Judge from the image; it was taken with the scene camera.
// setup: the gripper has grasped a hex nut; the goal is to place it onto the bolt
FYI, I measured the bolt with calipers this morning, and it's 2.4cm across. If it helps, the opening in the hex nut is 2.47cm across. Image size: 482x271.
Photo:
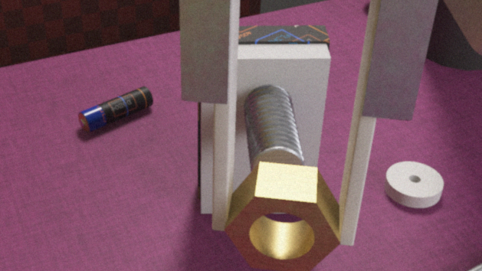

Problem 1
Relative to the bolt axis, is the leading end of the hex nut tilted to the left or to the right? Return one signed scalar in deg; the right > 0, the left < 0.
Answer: 9.4
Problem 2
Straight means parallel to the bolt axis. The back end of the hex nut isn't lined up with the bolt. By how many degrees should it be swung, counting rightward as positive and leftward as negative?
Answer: +9.4°
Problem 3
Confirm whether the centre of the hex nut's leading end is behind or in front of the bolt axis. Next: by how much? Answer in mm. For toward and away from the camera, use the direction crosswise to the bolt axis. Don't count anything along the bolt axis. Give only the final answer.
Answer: 0.9 mm in front
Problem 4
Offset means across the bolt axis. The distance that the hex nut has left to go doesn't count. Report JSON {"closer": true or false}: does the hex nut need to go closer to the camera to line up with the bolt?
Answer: {"closer": false}
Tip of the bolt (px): (277, 169)
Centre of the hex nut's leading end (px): (284, 200)
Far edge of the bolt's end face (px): (280, 188)
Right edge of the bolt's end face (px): (302, 166)
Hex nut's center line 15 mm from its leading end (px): (282, 226)
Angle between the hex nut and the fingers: 90.0°
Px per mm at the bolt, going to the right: 2.3
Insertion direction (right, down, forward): [0.01, -0.58, 0.81]
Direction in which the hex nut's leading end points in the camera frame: [0.18, -0.58, 0.80]
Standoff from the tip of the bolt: 21.1 mm
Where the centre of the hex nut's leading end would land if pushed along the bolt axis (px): (279, 167)
